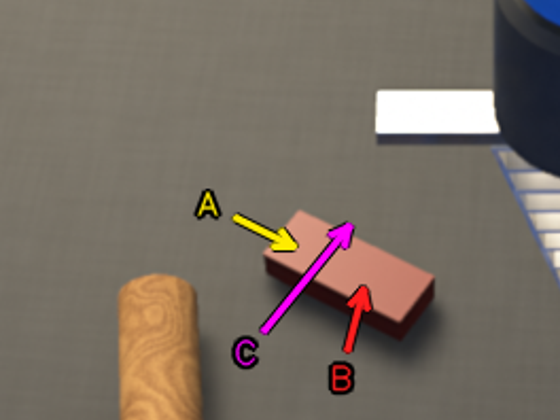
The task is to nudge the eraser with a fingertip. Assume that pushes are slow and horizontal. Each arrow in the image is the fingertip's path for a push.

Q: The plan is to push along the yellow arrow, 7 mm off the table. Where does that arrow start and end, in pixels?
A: From (236, 218) to (292, 246)

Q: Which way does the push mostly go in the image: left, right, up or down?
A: right

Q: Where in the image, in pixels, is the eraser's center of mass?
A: (349, 275)

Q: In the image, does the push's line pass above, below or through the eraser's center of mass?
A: Through it

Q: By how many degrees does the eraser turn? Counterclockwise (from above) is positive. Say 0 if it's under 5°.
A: 0
